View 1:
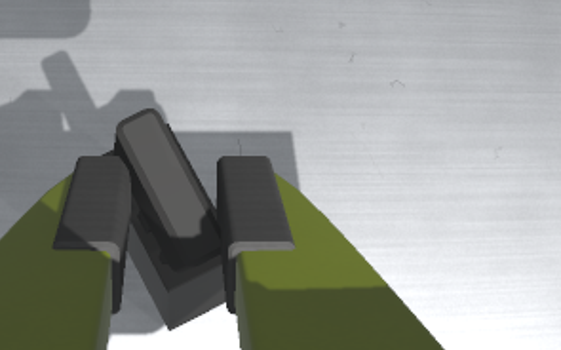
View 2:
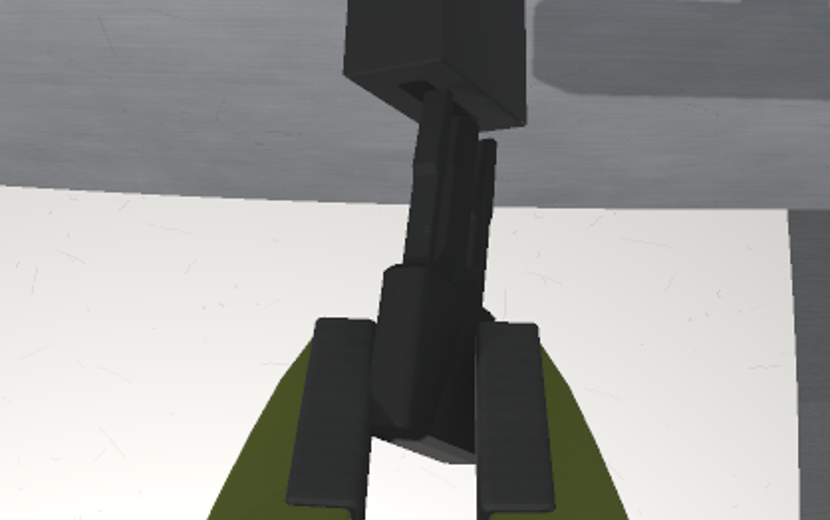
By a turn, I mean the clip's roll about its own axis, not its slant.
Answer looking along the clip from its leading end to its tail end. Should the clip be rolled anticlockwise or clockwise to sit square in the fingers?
anticlockwise
